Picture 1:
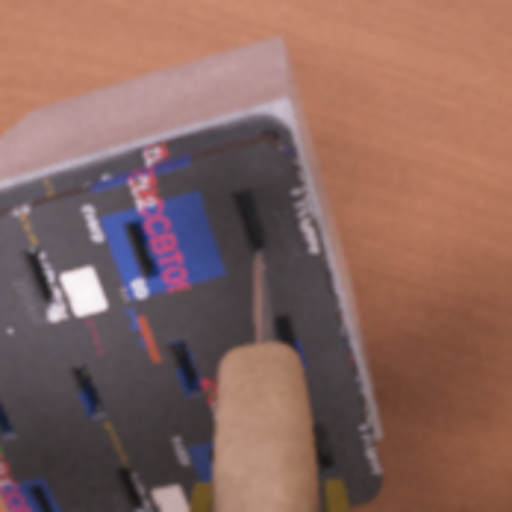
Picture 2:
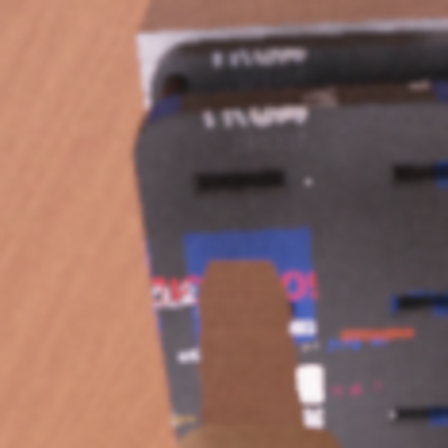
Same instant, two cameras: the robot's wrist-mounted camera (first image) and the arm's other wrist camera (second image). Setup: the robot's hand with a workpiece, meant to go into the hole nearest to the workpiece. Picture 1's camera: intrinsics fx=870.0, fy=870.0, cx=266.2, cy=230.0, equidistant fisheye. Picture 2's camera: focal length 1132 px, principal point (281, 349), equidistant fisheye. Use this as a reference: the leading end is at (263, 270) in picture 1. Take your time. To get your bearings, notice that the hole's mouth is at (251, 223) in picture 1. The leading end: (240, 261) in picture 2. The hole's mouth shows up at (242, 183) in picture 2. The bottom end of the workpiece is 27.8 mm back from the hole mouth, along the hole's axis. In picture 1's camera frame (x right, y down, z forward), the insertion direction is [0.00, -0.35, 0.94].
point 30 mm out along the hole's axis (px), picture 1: (248, 274)
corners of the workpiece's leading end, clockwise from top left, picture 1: (257, 251), (260, 250), (268, 288), (265, 289)
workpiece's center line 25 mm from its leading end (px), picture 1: (264, 335)
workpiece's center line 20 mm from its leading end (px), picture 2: (246, 344)
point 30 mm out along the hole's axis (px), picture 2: (234, 285)
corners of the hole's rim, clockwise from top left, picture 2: (197, 177), (285, 173), (286, 189), (199, 193)
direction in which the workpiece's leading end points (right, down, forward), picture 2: [-0.08, -0.61, 0.79]
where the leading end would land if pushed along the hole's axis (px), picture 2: (246, 168)
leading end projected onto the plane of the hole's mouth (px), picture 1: (263, 223)
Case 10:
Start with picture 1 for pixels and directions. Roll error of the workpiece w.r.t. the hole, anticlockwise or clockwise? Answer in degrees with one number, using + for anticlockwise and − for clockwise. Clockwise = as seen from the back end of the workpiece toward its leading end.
-6
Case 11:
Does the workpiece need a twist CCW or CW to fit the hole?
It needs a 6° twist CCW.
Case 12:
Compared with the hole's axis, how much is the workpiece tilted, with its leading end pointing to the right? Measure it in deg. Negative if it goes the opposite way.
-1
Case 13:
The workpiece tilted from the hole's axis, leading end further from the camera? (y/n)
no
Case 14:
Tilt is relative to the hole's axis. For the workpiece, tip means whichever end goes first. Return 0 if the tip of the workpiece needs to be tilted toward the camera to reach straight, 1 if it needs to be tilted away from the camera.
1
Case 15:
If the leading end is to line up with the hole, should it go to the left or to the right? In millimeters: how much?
2.9 mm left
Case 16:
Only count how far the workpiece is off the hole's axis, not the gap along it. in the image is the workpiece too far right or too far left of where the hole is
too far right
